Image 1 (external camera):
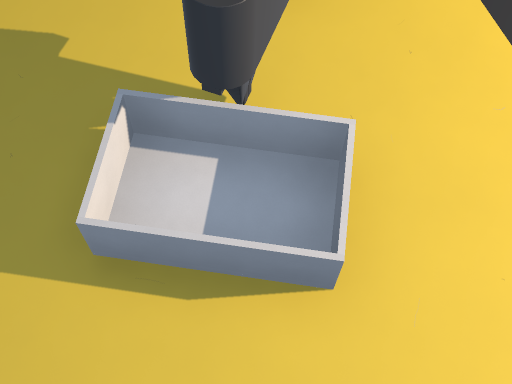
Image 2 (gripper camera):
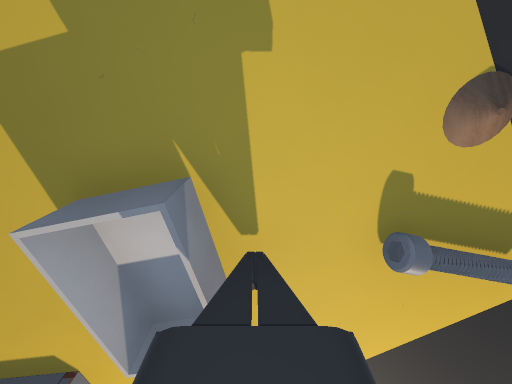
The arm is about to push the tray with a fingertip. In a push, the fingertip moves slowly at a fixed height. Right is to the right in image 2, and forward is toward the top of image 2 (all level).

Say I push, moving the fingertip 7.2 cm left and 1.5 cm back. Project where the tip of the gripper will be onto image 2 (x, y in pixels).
[171, 269]

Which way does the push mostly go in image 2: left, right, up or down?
left

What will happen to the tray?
It slides along with almost no turn.
